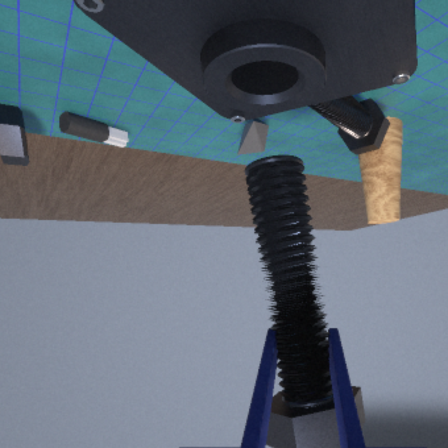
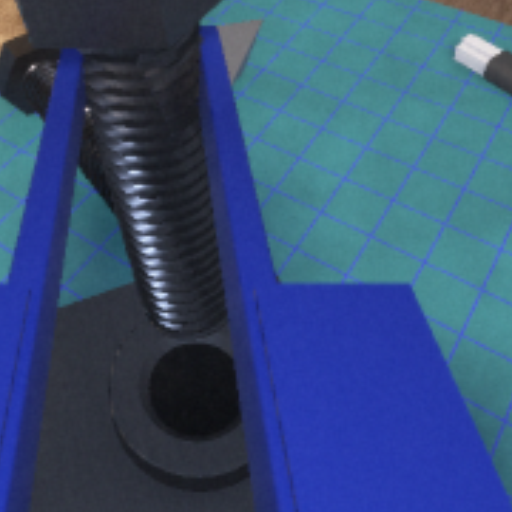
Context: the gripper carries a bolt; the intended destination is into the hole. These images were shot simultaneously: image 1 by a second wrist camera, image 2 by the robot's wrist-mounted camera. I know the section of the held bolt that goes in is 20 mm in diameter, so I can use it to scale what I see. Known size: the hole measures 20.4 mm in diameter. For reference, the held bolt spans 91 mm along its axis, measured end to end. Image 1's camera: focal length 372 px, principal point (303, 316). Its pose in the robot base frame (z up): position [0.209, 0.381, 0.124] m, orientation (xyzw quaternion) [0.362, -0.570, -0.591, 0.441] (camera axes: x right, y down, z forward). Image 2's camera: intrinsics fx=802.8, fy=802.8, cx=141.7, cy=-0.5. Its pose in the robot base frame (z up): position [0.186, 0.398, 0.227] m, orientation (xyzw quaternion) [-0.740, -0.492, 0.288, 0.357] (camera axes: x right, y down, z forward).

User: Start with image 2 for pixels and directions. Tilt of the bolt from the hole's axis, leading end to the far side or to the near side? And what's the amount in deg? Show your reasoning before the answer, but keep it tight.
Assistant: Leading end at (189, 296)
50 mm back along its center line: (152, 116)
If it were straight, that would be at (177, 113)
The difference has a component of 0.8 px to the near side
At about 4.28 px/mm, that's 0.8 / 4.28 = 0.2 mm
Its tail end leans asin(0.2 / 50) = 0° that way
Final answer: 0°
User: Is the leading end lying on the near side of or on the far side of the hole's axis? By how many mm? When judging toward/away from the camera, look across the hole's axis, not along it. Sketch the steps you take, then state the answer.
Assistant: Image 2: leading end at (189, 296), hole at (196, 382)
Image 1: leading end at (273, 165), hole at (265, 84)
Let g be the gap along the axis, d the offset away from image 2's camera, and s the offset to the right in image 2
s ≈ -0.2 mm
In image 2 it looks 15.3 mm out along the axis: 0.48 g + 0.87 d = 15.3
In image 1 it looks 22.1 mm out along the axis: 0.89 g + 0.45 d + 0.03 s = 22.1
Solving: g = 22.1 mm, d = 5.4 mm
Final answer: Far side, 5.4 mm
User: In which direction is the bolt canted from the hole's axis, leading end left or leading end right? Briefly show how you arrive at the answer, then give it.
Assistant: Leading end at (189, 296)
50 mm back along its center line: (152, 116)
If it were straight, that would be at (177, 113)
The difference has a component of 25.0 px left
At about 6.14 px/mm, that's 25.0 / 6.14 = 4.1 mm
Its tail end leans asin(4.1 / 50) = 5° that way, so its leading end points right
Final answer: Right
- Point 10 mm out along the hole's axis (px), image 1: (268, 119)
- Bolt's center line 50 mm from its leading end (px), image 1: (298, 318)
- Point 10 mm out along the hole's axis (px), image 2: (194, 355)
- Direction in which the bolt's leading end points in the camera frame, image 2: [0.16, 0.80, 0.58]
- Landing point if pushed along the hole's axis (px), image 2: (193, 358)
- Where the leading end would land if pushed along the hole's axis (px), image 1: (268, 93)
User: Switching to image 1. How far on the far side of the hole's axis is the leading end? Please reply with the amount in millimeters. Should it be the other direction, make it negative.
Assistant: 5.2
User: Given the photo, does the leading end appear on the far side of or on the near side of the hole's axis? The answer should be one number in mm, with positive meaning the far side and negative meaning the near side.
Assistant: 5.2
